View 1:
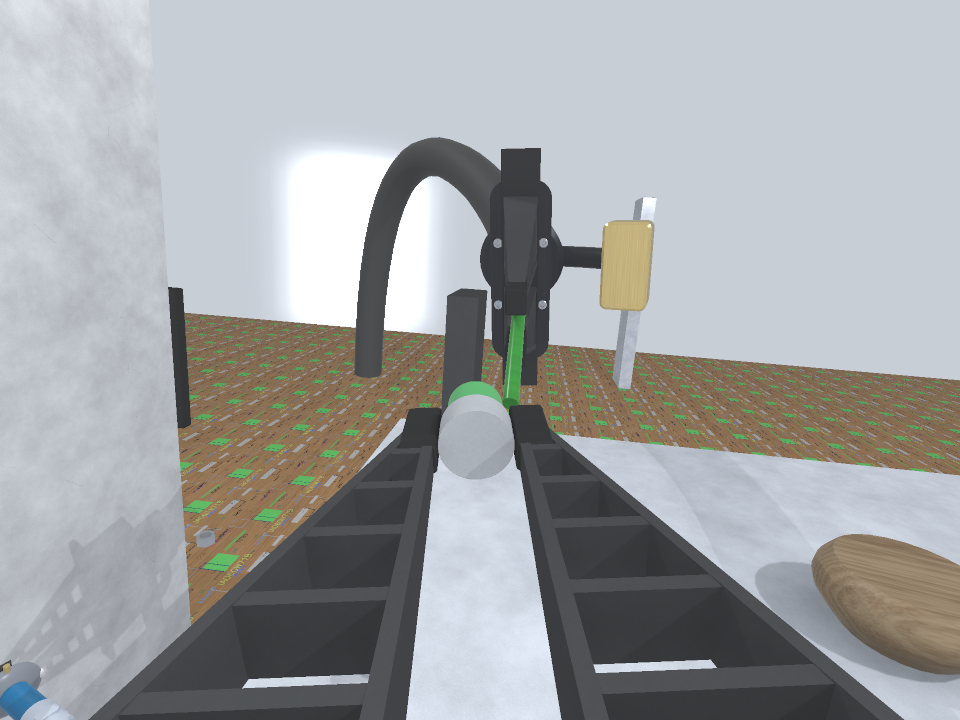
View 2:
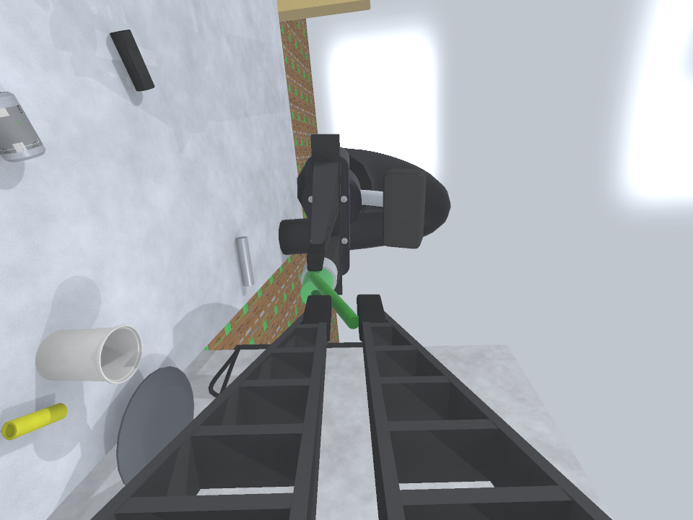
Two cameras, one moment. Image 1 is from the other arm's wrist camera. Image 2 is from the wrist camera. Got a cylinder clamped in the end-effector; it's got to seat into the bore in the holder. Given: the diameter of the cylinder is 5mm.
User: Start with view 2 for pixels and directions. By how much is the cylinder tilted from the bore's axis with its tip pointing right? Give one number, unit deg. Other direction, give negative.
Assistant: -19
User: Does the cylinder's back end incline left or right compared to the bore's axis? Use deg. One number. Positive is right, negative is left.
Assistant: 19
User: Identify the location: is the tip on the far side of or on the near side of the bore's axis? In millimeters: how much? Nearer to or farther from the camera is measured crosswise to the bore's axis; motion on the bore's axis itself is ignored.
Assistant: 10.1 mm to the near side
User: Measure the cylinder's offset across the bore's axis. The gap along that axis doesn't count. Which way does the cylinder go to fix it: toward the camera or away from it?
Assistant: Away from the camera, 10.1 mm.
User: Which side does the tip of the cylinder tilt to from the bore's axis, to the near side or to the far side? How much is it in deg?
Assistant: 13° to the far side
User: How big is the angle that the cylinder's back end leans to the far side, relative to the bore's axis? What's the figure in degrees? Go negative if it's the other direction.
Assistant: -13
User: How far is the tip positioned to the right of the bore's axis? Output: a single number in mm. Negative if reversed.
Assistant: -2.5
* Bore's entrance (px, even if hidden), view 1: (475, 406)
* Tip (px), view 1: (510, 403)
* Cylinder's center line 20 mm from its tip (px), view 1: (514, 360)
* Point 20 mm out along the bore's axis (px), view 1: (474, 381)
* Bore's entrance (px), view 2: (316, 294)
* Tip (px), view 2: (314, 277)
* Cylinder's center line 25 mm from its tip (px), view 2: (330, 295)
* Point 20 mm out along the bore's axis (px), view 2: (312, 318)
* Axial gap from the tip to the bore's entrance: 1.5 mm
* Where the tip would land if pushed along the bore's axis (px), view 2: (314, 275)
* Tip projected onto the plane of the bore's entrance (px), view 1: (510, 406)
